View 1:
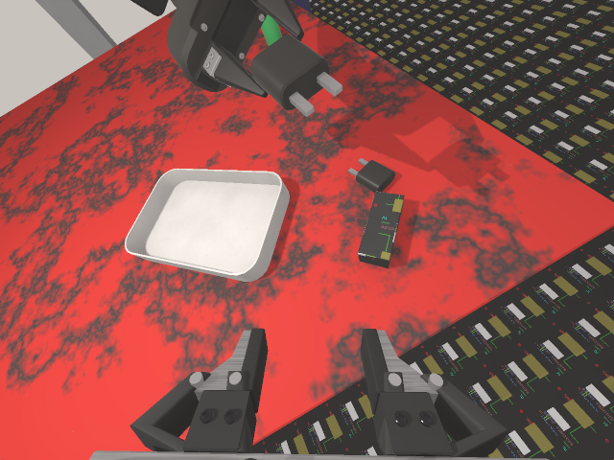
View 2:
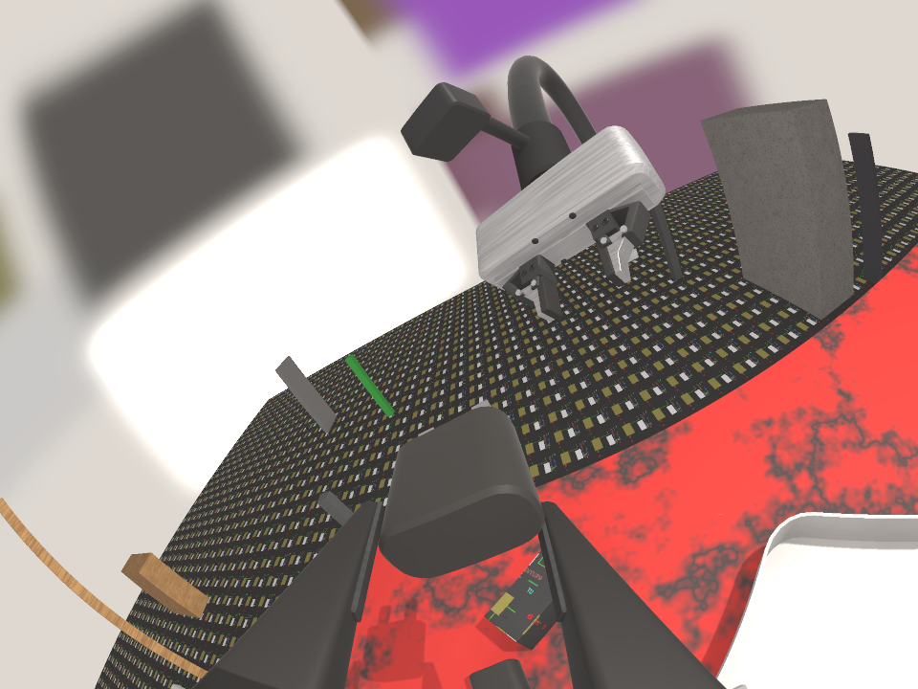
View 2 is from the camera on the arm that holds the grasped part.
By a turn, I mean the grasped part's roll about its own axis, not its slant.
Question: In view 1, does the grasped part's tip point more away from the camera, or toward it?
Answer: toward
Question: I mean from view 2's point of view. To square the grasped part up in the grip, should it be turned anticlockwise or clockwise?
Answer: clockwise
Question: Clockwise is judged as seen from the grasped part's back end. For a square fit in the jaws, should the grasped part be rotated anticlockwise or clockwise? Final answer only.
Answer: clockwise
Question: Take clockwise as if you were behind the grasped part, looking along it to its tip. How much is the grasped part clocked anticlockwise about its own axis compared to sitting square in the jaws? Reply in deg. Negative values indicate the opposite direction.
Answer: 29
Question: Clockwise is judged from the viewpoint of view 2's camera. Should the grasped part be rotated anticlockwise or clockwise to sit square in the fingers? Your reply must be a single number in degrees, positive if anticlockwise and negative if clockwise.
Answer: -29
